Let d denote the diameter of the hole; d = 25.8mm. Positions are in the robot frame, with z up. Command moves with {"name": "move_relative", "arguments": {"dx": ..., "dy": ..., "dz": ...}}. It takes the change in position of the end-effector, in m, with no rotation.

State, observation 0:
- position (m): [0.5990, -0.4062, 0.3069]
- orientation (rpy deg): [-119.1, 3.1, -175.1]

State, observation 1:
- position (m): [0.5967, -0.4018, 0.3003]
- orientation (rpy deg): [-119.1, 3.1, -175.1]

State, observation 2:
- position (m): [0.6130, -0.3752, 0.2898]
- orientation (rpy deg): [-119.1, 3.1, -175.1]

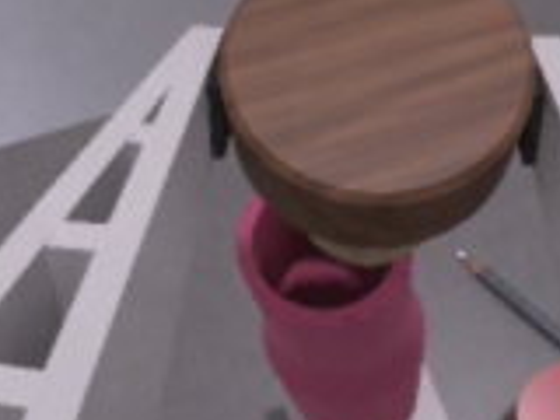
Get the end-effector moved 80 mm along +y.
{"name": "move_relative", "arguments": {"dx": 0.0000, "dy": 0.0800, "dz": 0.0000}}
